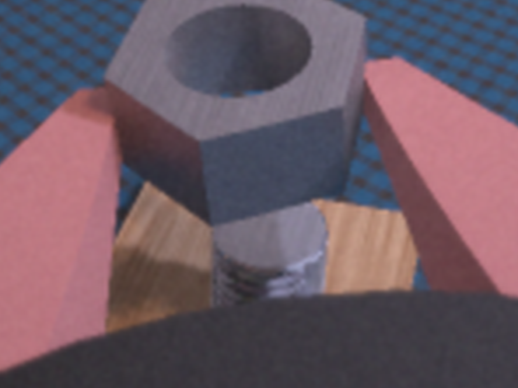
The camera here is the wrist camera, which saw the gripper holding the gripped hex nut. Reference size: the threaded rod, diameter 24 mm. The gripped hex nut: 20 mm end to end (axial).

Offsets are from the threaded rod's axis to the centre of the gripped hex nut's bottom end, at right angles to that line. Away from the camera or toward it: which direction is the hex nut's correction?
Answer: Away from the camera.

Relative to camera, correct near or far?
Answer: Far

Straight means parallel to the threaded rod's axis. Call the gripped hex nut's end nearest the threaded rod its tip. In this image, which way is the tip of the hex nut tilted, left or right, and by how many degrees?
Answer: Right, 4 degrees

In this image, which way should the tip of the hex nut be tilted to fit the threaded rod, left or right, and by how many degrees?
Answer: Left, 4 degrees

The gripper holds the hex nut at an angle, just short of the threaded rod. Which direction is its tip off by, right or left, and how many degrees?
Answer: Right, 4 degrees

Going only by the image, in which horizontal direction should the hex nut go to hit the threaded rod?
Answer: Rightward
